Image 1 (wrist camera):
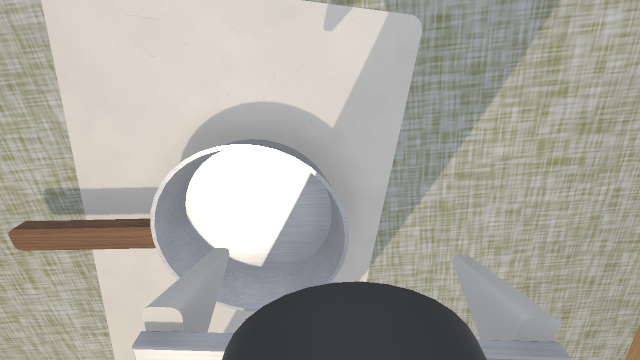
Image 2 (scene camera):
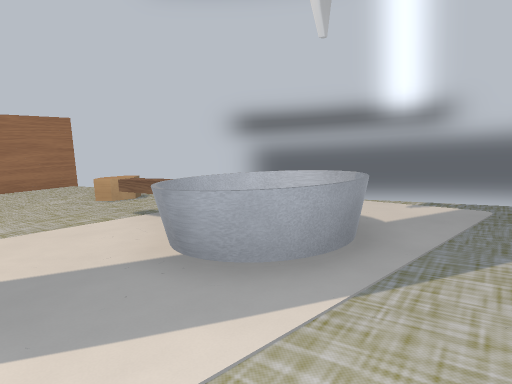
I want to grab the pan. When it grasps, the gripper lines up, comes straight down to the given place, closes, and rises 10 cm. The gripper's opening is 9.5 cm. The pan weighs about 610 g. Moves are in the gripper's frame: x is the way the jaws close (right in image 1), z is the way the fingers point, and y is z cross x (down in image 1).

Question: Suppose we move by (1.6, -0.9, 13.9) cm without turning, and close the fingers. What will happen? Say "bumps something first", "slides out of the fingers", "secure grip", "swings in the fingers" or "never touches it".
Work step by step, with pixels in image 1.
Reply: Open fingertips: (293, 138) and (412, 141)
Their height above the table: 2.4 cm
Way in: a finger hits the pan at (283, 153).
Answer: bumps something first

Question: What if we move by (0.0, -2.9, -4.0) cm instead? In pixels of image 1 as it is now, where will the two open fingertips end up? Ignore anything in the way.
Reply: (182, 253) and (524, 262)

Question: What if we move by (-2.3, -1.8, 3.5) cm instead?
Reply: (198, 179) and (388, 185)
